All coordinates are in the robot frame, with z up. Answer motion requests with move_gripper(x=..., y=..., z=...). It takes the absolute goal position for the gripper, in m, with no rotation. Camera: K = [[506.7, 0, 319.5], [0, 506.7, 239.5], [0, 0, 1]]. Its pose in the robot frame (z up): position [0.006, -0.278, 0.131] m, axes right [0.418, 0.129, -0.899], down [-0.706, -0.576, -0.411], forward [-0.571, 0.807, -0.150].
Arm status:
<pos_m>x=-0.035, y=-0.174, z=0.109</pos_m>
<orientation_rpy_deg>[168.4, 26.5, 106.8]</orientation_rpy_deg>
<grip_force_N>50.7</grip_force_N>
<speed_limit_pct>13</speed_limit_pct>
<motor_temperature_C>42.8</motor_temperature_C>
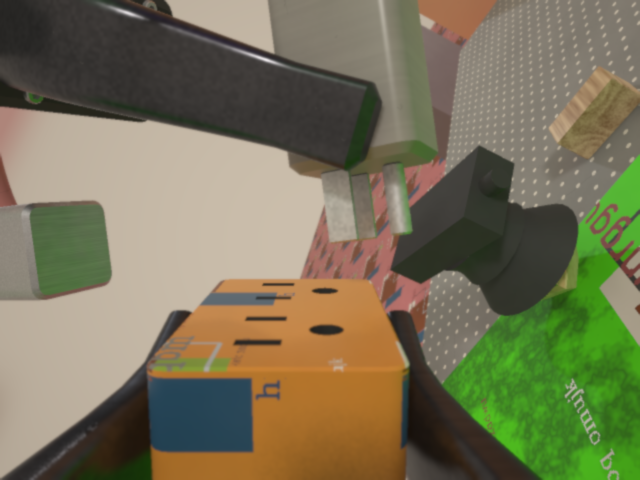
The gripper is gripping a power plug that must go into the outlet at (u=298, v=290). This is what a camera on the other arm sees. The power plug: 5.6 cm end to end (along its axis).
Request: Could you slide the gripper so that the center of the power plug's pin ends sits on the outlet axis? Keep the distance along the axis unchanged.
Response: move_gripper(x=-0.042, y=-0.176, z=0.125)

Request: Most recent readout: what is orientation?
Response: [168.4, 26.5, 106.8]

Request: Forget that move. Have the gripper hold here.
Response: move_gripper(x=-0.035, y=-0.174, z=0.109)
